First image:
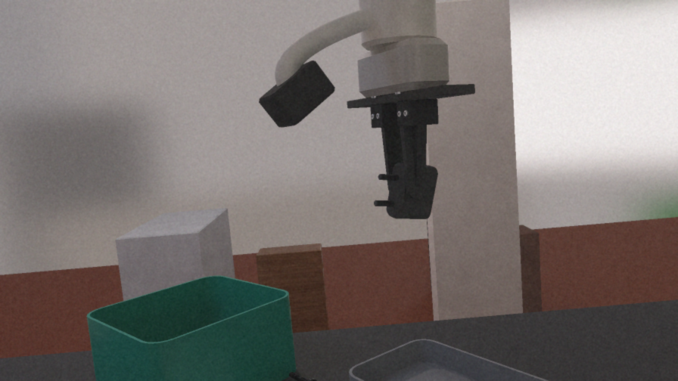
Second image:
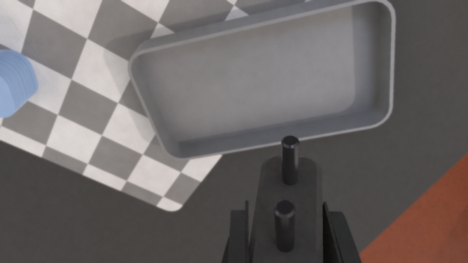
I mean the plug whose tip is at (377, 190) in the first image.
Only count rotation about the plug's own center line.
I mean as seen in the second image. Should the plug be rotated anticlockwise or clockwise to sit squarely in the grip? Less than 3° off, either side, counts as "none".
anticlockwise
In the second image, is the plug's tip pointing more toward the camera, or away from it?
toward
